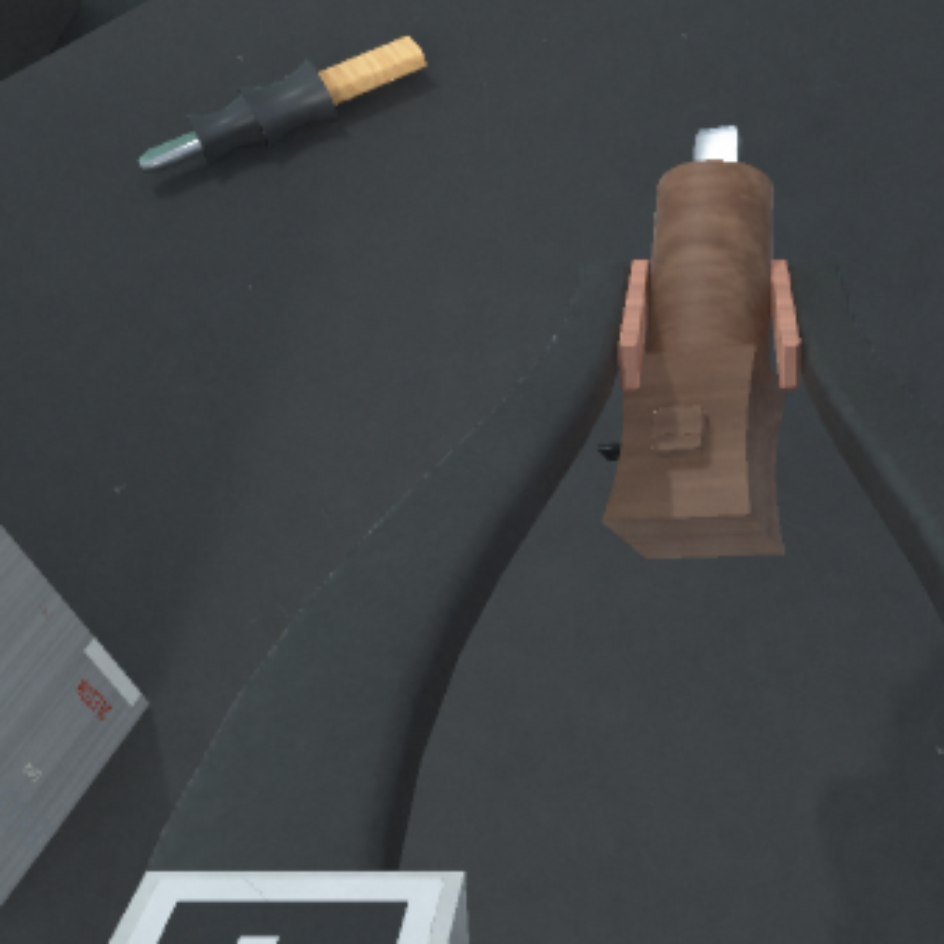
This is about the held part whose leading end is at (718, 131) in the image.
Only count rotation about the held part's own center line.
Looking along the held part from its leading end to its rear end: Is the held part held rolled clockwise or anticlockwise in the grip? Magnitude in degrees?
clockwise, 18°
